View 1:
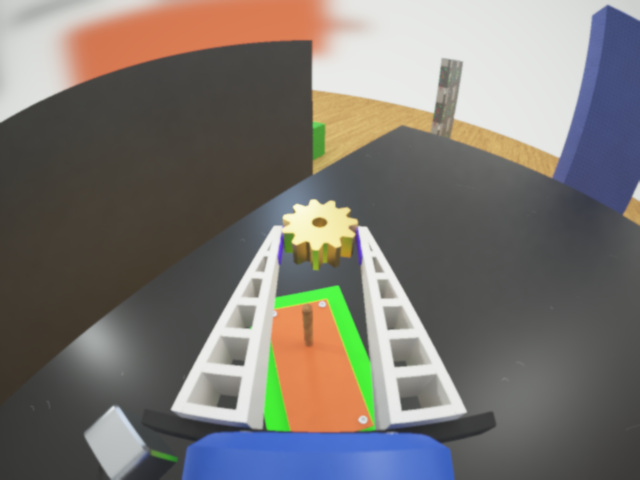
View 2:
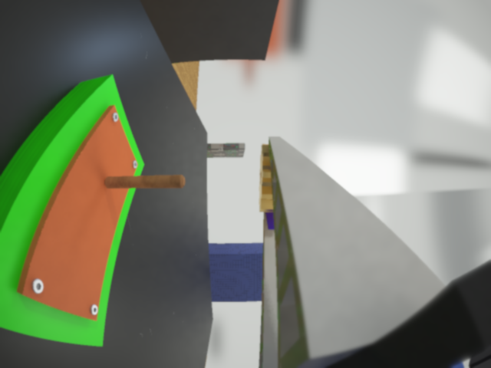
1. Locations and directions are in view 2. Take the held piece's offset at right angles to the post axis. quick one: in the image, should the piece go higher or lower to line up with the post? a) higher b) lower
b
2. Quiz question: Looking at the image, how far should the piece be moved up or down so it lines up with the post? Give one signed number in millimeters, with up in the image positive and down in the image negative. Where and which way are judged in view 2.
-1 mm
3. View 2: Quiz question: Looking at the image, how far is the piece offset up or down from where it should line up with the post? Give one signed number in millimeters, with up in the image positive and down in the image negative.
+1 mm
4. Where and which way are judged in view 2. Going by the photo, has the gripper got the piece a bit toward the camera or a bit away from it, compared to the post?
A bit away from the camera, 15 mm.
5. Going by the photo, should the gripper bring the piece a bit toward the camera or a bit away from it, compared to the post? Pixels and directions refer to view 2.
A bit toward the camera, 15 mm.
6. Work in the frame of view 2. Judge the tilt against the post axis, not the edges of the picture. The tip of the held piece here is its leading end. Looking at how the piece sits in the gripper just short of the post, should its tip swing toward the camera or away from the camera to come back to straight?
Its tip should swing 4° toward the camera.
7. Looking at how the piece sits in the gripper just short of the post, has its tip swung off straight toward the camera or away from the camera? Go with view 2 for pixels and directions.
Its tip has swung 4° away from the camera.
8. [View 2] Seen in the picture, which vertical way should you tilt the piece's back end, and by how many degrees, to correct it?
Up, 2°
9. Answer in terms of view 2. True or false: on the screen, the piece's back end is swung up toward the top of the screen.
False
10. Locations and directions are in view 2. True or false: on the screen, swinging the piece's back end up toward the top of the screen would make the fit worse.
False
